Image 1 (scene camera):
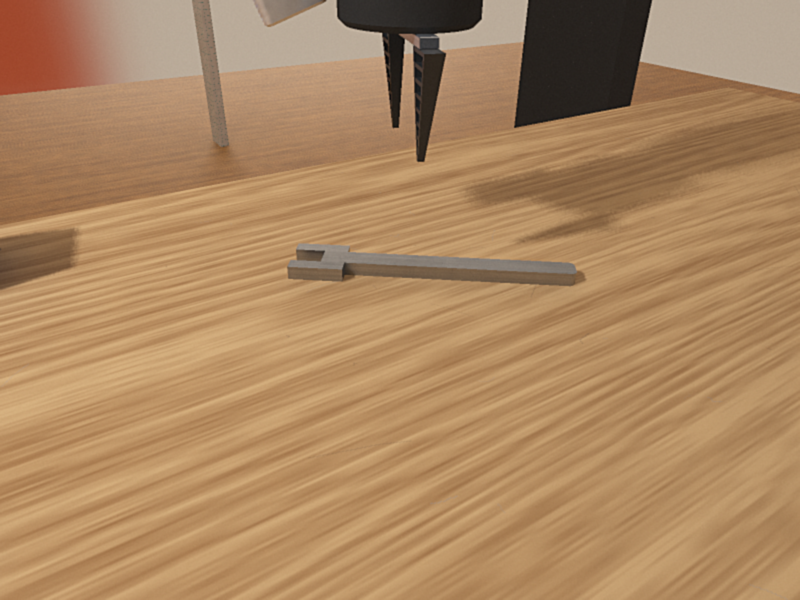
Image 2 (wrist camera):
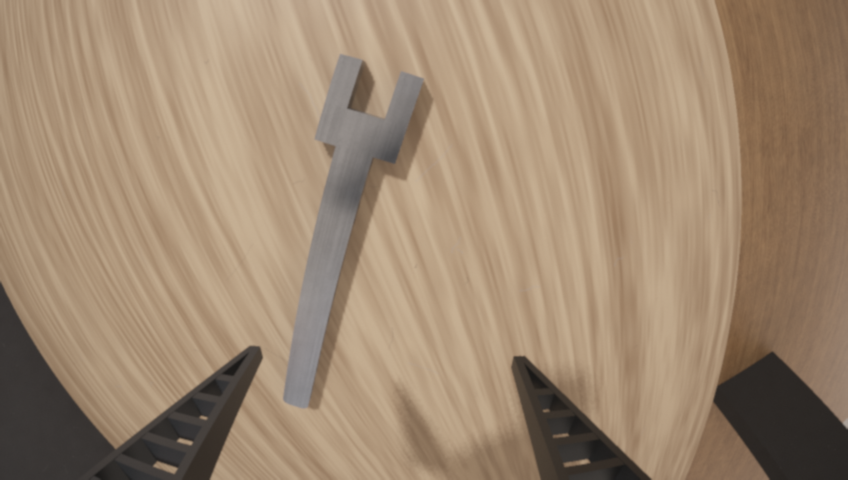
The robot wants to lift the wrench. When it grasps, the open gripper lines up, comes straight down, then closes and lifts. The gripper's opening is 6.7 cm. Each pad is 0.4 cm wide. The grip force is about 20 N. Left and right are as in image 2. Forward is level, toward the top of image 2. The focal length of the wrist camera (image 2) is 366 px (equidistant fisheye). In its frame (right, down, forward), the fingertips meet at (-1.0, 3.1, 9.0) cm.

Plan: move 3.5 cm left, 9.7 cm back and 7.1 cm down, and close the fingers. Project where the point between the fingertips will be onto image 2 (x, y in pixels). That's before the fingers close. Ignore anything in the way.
(342, 407)

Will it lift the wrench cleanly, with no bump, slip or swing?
No.

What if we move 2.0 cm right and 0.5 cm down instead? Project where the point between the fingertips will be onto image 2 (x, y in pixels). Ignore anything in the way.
(461, 348)
